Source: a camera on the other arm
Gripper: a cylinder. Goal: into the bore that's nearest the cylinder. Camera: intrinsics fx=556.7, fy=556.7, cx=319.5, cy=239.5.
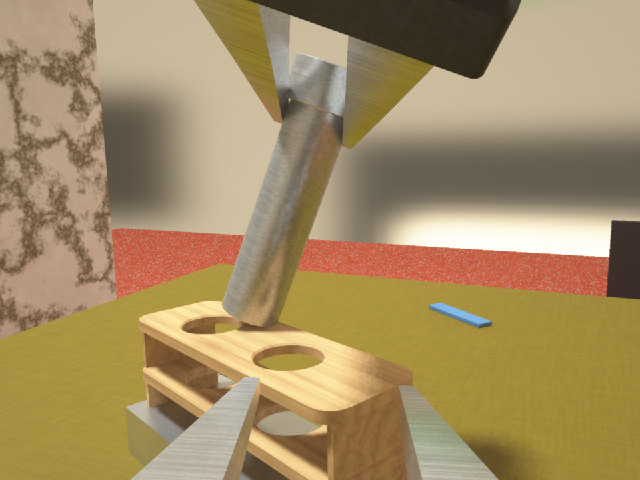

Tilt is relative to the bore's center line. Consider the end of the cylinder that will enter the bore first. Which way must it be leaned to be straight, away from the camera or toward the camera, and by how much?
Toward the camera, 7°
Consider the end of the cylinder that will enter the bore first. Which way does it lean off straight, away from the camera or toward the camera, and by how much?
Away from the camera, 7°
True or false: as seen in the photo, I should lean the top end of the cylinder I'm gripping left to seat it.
True
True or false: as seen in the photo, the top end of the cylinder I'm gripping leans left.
False
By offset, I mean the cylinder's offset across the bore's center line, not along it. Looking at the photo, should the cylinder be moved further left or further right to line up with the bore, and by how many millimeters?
Further left, 19.3 mm
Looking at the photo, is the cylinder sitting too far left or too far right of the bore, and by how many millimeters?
Too far right, 19.3 mm
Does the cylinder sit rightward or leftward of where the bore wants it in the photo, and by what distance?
Rightward, 19.3 mm
